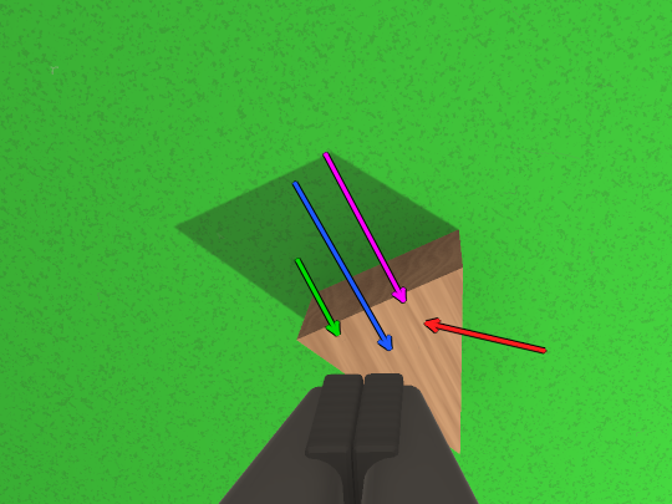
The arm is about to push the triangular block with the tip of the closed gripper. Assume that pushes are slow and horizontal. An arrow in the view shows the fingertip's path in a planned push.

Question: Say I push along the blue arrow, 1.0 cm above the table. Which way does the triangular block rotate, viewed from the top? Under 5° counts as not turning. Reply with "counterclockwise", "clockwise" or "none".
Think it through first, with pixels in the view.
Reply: The push goes from (295, 183) to (389, 348).
In the view, it goes mostly down.
The center of mass is at (408, 331). Projected to the push's height, it's at (409, 319).
The push's line passes left of the center of mass.
Pushing down, left of the center of mass, turns it counterclockwise.
Answer: counterclockwise
